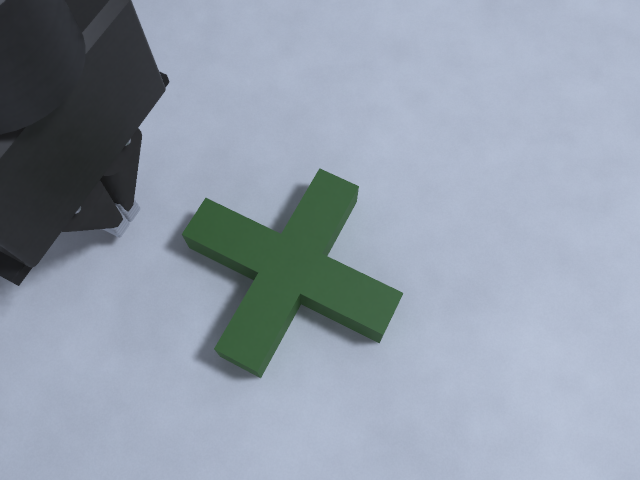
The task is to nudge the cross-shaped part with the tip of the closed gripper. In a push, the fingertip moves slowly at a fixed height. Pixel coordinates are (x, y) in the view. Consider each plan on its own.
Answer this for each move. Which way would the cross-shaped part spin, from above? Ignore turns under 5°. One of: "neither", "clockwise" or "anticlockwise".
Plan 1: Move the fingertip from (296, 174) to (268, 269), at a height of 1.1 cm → anticlockwise
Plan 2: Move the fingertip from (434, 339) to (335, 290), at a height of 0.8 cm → neither
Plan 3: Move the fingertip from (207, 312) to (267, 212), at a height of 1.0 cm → clockwise
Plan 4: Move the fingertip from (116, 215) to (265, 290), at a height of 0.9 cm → anticlockwise
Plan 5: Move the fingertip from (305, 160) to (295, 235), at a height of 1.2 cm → clockwise
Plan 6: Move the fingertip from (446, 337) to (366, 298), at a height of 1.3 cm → neither
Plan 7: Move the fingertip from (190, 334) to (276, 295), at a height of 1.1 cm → anticlockwise
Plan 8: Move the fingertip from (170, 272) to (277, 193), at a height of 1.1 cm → clockwise
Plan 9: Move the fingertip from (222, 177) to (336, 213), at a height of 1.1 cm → clockwise
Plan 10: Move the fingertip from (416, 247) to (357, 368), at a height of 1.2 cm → clockwise
